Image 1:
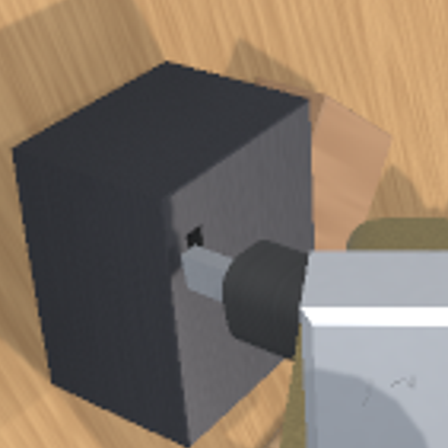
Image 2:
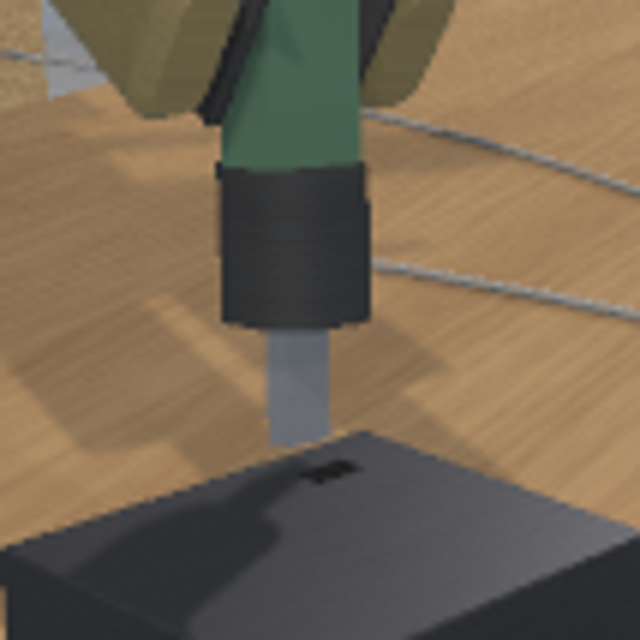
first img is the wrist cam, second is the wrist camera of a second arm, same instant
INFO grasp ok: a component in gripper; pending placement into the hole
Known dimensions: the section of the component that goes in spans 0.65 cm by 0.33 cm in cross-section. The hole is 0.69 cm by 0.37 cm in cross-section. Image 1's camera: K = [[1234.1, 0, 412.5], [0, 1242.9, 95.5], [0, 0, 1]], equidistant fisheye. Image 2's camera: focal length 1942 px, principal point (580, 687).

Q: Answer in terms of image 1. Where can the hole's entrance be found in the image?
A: (195, 248)
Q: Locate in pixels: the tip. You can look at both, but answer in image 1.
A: (190, 266)
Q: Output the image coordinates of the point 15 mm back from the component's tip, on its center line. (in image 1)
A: (260, 292)
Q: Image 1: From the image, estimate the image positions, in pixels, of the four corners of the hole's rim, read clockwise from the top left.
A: (187, 235), (200, 225), (204, 260), (190, 271)
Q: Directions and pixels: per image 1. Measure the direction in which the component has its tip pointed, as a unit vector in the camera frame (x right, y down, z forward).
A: [-0.82, -0.19, 0.54]
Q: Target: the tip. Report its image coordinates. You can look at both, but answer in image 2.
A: (299, 441)
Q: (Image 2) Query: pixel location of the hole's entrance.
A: (329, 471)
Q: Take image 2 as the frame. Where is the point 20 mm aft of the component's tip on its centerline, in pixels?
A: (295, 259)
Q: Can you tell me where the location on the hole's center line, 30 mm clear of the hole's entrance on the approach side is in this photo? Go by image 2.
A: (328, 198)
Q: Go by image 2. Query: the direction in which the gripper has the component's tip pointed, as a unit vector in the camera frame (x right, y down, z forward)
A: [-0.03, 0.93, 0.36]
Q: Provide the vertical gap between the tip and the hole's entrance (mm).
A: 2.3 mm
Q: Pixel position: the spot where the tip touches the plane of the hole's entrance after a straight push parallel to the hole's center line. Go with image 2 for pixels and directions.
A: (300, 461)
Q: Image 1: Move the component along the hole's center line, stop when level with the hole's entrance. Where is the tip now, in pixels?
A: (179, 262)
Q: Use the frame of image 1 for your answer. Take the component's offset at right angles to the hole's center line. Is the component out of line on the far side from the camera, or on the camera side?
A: On the camera side, 3.1 mm.
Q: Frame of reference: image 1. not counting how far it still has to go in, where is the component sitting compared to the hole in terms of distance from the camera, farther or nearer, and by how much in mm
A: nearer, 3.1 mm
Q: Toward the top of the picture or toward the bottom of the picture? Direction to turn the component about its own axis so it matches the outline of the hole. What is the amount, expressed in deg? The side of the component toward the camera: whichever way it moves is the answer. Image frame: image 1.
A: Can't tell exactly from this view: somewhere between 34° up and 1° down. A closer look or another angle would help.
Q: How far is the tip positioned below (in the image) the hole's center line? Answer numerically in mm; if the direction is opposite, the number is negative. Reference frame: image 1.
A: +3.0
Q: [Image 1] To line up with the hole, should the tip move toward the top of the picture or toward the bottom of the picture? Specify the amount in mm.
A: up, 3.0 mm
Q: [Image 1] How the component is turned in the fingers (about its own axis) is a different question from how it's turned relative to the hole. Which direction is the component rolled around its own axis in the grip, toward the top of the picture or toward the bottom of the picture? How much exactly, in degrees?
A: Hard to tell from this view: probably between 7° up and 28° down. A closer look or another angle would help.
